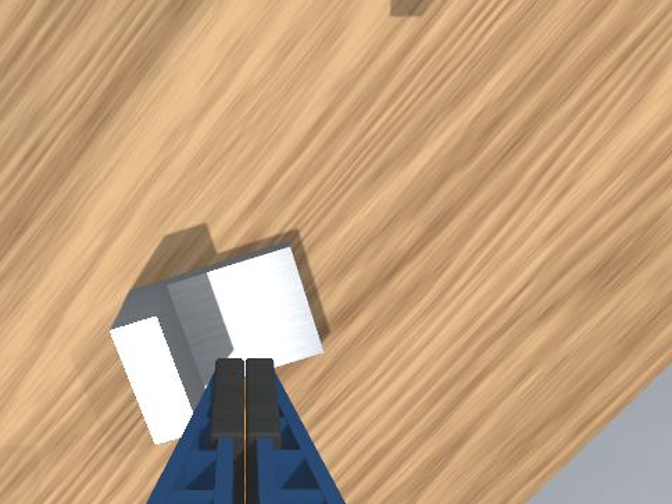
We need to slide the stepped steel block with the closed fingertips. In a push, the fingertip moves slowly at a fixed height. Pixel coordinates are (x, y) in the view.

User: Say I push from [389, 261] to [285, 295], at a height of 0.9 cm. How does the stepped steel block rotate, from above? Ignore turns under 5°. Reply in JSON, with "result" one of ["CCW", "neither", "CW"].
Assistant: {"result": "neither"}
